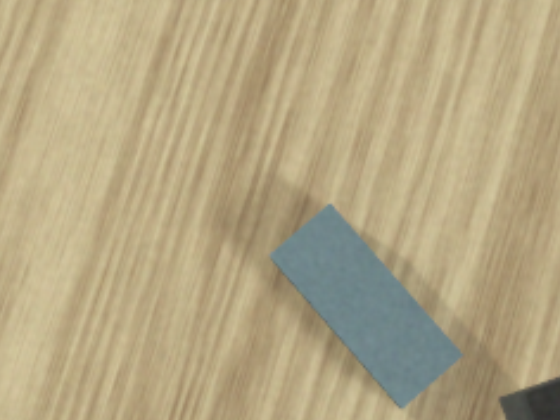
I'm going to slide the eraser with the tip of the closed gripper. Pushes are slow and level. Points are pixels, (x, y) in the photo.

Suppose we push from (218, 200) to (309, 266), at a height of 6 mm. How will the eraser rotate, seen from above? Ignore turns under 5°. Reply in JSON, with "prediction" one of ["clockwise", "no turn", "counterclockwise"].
{"prediction": "no turn"}
